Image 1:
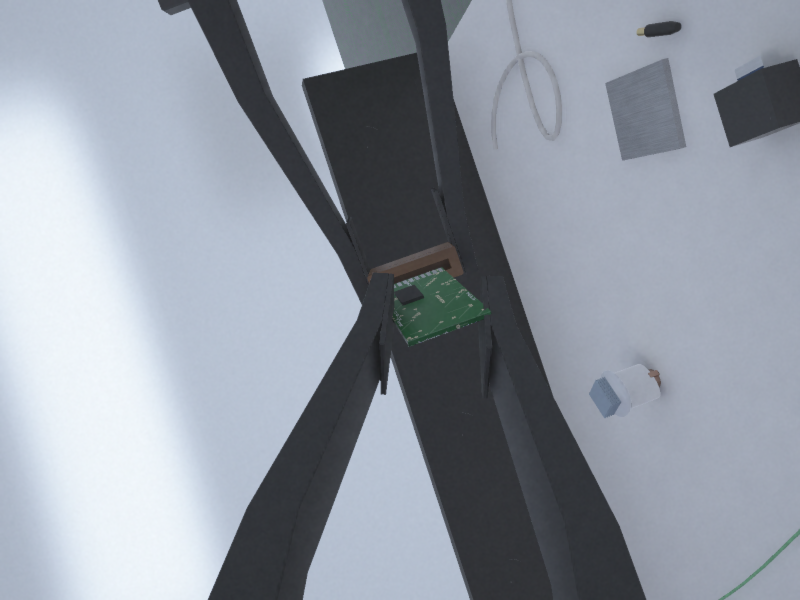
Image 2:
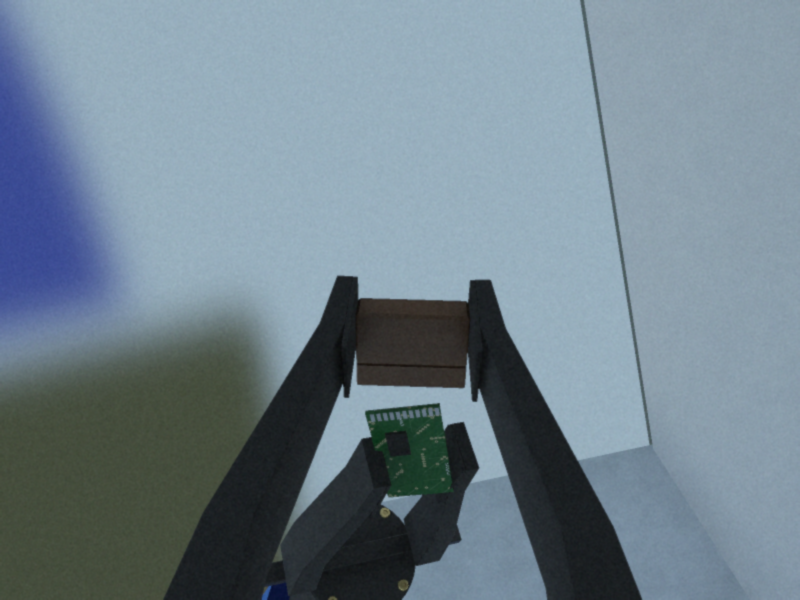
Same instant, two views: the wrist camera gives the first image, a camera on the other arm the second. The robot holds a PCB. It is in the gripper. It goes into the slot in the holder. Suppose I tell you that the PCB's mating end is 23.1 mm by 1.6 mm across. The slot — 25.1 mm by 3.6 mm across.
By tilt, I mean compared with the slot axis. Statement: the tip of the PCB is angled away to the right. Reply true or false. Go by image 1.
false
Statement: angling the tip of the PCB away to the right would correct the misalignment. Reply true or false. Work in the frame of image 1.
true
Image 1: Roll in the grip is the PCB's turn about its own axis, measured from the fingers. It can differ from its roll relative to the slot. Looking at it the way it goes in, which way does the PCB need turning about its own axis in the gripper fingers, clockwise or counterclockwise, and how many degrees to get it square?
17.4° clockwise
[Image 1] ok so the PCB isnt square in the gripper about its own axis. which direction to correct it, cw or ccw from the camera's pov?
cw
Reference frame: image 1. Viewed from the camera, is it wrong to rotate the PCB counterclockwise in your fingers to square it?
Yes
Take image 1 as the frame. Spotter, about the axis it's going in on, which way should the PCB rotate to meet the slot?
Counterclockwise
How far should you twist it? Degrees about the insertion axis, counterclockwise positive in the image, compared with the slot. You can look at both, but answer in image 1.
+1.8
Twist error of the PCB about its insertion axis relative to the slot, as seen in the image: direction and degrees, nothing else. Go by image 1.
clockwise 1.8°
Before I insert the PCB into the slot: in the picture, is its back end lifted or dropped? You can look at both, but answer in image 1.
Dropped
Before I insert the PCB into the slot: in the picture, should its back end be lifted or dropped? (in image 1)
Lifted
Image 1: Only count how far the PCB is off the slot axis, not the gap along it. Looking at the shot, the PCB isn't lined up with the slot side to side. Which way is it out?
Left
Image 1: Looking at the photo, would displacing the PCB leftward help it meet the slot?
No
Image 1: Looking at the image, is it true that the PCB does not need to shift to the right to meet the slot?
No
